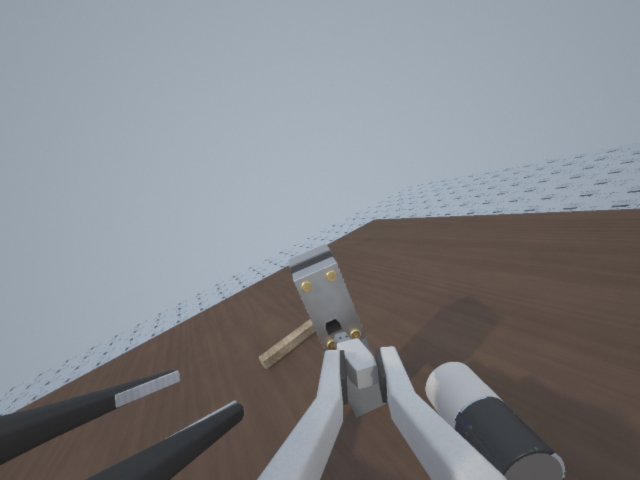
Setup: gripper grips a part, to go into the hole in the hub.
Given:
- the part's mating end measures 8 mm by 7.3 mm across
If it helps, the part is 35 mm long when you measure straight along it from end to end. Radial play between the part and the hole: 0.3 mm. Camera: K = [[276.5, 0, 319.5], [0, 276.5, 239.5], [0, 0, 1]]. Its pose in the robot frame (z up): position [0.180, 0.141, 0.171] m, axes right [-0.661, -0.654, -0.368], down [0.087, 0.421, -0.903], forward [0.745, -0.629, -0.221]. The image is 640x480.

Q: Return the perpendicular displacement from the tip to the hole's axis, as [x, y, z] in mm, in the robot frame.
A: [0.8, 1.1, 3.8]

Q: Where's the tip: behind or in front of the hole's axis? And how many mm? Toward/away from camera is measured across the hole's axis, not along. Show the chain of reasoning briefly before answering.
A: Tip at x=340, y=338, hole at x=333, y=326
Gap along the axis ≈ 8.4 mm
Pushed straight in, it lands at x=337, y=331
Its miss has a component of 5.9 px away from the viewer
Scale that way ≈ 1.59 px/mm
Offset = 5.9 / 1.59 = 3.7 mm
=> Behind, 3.7 mm

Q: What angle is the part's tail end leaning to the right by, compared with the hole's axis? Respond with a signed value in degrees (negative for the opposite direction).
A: 8

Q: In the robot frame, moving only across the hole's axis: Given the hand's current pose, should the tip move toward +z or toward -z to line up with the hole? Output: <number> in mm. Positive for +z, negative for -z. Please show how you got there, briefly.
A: Move to the right ≈ -1.5 mm, along [-0.60, -0.80, -0.04]
Move away from the viewer ≈ -3.7 mm, along [0.02, 0.03, -1.00]
z: -1.5 × -0.04 + -3.7 × -1.0 = 3.8 mm
=> 3.8

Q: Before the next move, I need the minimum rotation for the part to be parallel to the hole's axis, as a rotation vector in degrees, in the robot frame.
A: [-1, -1, -8]

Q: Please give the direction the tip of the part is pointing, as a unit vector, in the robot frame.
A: [0.87, -0.49, -0.02]

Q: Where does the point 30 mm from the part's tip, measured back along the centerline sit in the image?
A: x=362, y=369

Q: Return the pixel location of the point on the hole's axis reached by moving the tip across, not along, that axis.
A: x=335, y=334

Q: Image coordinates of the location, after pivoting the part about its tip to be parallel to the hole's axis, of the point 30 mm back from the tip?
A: x=355, y=375
